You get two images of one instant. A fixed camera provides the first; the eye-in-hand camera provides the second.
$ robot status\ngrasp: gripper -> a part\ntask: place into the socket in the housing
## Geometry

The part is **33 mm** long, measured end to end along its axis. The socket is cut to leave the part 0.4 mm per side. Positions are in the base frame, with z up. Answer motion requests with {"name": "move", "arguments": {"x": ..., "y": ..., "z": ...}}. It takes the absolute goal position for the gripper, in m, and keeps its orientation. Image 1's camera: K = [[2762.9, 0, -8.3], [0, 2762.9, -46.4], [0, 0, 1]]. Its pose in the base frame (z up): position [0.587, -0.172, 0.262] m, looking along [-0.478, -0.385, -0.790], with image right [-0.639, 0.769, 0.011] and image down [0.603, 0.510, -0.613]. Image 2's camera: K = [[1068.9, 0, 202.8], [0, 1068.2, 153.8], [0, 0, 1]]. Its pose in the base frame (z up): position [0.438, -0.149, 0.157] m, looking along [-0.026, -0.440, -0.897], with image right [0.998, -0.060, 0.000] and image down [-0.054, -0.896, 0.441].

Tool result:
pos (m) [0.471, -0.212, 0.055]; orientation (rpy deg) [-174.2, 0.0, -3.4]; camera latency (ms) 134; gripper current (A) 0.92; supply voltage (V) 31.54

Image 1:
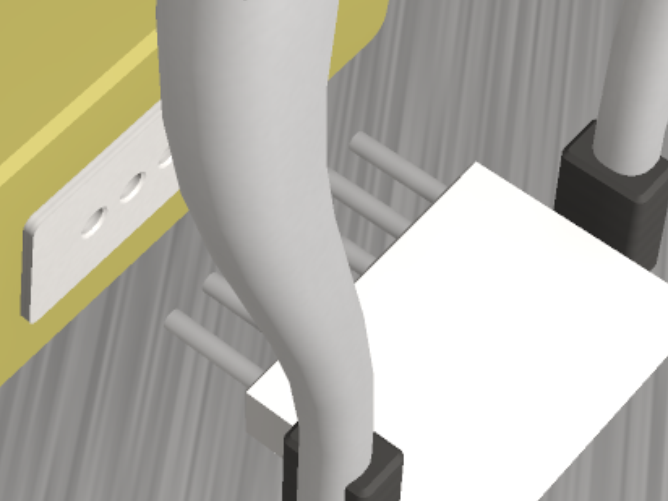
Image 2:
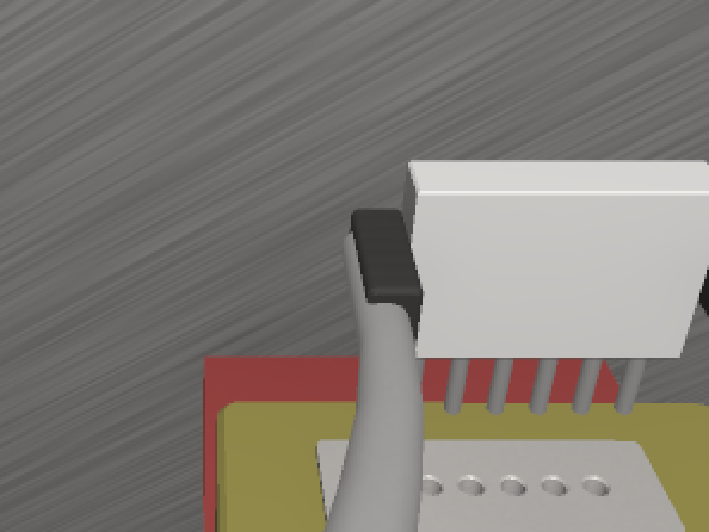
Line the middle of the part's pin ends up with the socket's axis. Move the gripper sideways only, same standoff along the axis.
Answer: {"name": "move", "arguments": {"x": 0.469, "y": -0.212, "z": 0.056}}

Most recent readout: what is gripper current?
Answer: 0.92 A
